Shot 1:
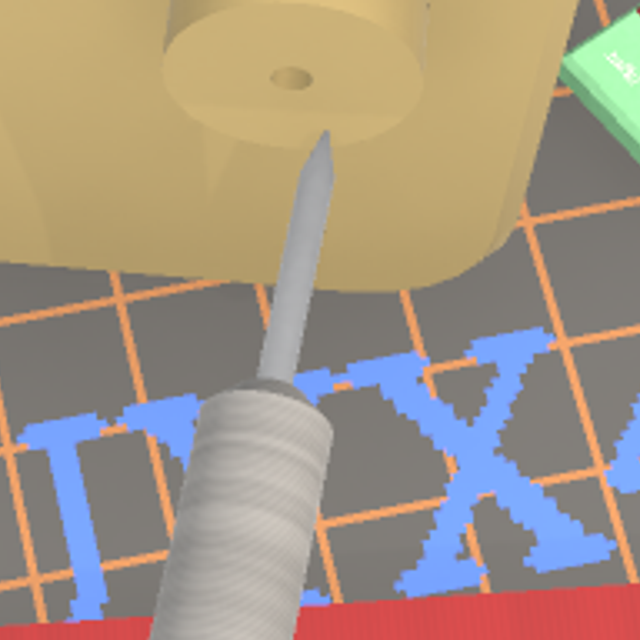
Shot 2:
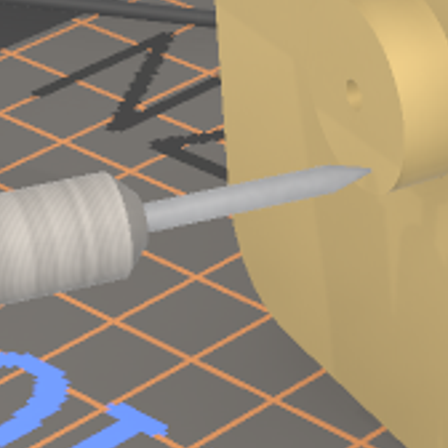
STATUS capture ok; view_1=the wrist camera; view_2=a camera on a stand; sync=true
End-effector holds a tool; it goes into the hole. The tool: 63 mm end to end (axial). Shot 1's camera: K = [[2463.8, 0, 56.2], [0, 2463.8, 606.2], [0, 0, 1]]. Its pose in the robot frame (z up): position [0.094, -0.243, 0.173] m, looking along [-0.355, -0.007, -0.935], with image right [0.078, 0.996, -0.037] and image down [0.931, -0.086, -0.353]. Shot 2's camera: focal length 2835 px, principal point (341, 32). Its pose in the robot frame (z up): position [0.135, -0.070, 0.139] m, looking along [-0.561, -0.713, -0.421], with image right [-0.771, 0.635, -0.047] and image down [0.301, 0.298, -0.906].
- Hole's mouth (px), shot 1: (291, 78)
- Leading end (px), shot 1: (326, 131)
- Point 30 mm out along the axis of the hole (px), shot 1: (248, 522)
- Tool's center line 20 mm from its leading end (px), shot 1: (269, 405)
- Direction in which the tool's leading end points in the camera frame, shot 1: [0.21, -0.91, 0.36]
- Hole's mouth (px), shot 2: (353, 95)
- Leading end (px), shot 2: (370, 170)
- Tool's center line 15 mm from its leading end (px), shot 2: (191, 208)
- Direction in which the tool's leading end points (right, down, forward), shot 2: [0.92, -0.18, 0.34]
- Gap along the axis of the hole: 0 mm
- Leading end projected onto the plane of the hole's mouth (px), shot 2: (372, 169)
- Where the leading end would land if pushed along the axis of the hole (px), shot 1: (326, 129)
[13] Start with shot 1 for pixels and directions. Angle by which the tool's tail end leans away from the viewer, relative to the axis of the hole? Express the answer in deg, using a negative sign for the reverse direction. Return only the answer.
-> -1.5
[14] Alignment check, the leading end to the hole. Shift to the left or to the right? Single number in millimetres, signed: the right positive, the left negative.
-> -2
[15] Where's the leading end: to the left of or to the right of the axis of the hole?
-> Right
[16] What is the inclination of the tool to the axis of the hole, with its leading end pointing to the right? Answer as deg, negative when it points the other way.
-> 5.6
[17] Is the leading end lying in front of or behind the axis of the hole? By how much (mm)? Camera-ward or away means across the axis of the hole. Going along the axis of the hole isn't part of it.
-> 6 mm behind
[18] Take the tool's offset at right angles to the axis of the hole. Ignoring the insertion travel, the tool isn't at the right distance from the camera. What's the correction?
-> Bring it closer to the camera.
